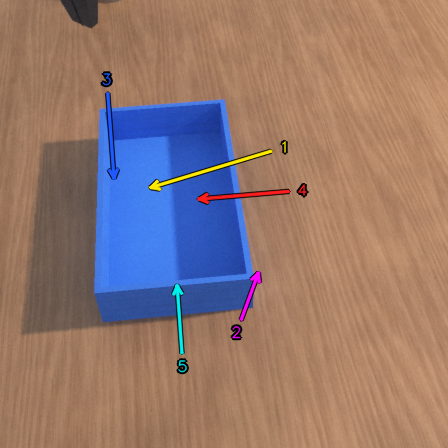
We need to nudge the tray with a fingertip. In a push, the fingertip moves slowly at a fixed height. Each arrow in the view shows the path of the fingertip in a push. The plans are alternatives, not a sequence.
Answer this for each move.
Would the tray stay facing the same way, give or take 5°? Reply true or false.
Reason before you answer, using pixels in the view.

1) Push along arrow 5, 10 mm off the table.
Center of mass: (170, 205)
Path: (181, 352) to (177, 285)
Looking along the push, its line passes 1 mm right of the center of mass.
That leaves almost no lever to turn it.
Answer: true

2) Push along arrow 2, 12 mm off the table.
Center of mass: (170, 205)
Path: (241, 319) to (258, 273)
Looking along the push, its line passes 77 mm right of the center of mass.
Pushing on the right turns it counterclockwise.
Answer: false

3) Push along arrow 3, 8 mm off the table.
Center of mass: (170, 205)
Path: (107, 93) to (113, 177)
Looking along the push, its line passes 39 mm right of the center of mass.
Pushing on the right turns it counterclockwise.
Answer: false

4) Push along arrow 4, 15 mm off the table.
Center of mass: (170, 205)
Path: (288, 191) to (199, 199)
The line of the push goes through the center of mass.
That leaves almost no lever to turn it.
Answer: true
